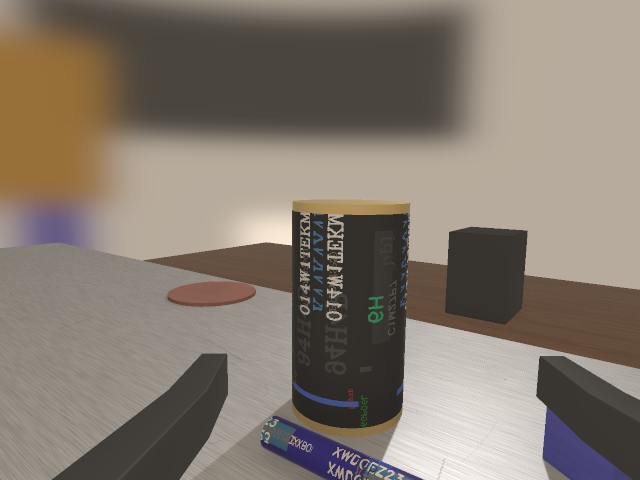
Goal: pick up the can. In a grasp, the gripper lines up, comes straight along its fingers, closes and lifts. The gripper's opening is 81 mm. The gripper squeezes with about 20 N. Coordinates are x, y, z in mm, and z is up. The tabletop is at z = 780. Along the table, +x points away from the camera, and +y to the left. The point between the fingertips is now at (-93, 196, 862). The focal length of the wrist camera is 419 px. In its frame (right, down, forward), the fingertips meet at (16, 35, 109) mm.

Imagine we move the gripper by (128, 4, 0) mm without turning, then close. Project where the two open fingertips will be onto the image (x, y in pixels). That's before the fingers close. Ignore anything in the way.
(269, 272) and (413, 273)

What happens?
It's held firmly, and lifts cleanly.
